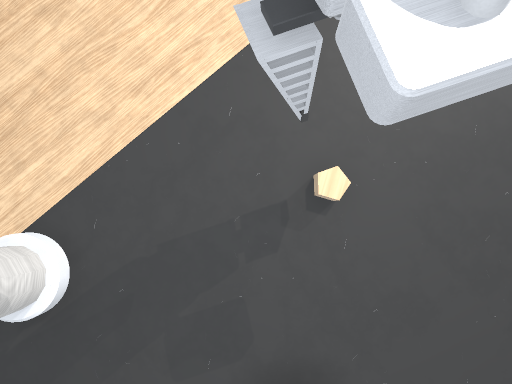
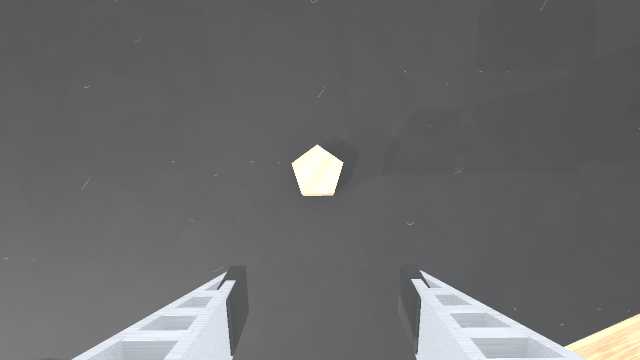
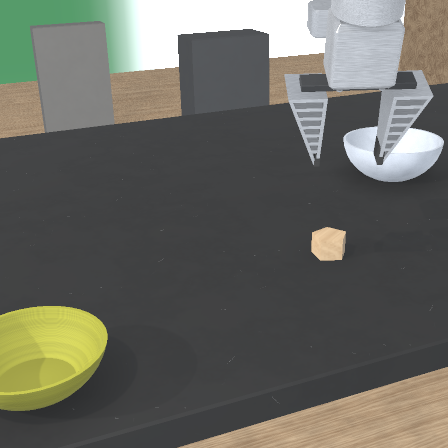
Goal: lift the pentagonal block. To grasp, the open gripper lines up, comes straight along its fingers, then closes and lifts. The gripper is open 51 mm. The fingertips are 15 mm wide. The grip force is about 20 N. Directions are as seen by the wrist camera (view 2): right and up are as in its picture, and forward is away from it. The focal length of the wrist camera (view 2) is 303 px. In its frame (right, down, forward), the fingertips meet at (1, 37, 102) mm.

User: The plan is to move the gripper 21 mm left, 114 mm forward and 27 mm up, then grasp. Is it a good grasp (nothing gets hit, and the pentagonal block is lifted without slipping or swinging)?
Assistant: No.

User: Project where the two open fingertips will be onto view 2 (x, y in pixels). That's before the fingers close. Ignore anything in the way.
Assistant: (256, 194) and (327, 193)

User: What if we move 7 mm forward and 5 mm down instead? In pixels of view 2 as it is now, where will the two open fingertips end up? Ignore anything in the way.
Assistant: (252, 296) and (394, 295)

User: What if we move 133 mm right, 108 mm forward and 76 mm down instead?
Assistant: (477, 343) and (550, 343)

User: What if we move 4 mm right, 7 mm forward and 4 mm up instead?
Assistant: (264, 272) and (406, 271)

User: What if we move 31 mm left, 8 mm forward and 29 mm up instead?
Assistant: (169, 201) and (309, 199)

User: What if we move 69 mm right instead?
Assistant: (453, 289) and (604, 288)

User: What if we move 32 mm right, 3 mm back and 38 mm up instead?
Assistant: (341, 177) and (498, 175)

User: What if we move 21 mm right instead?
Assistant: (308, 289) and (459, 288)
